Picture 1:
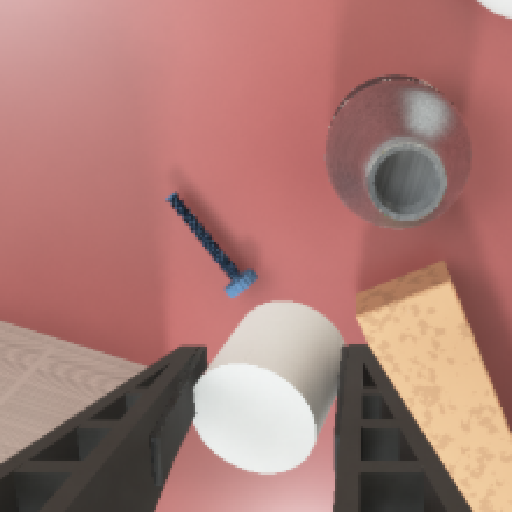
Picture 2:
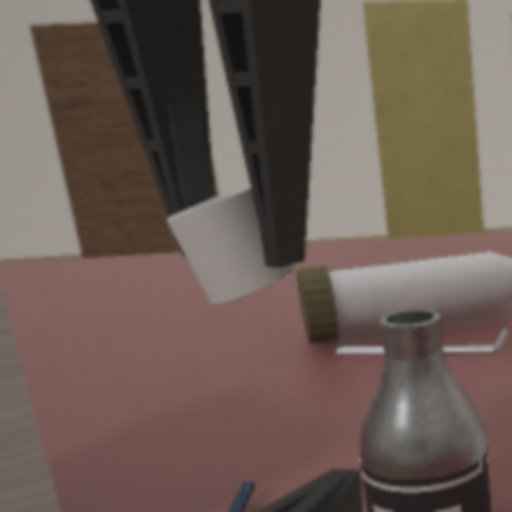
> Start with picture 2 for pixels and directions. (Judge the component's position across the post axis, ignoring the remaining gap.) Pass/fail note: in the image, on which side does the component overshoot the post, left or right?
Left
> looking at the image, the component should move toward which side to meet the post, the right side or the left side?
the right side
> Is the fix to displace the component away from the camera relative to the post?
Yes
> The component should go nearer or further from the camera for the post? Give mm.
Further, 4.3 mm.
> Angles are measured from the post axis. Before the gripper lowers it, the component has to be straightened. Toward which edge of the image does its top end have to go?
Right
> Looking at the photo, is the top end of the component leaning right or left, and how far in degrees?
Left, 17.5°
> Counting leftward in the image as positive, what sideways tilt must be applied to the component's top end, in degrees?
-17.5°
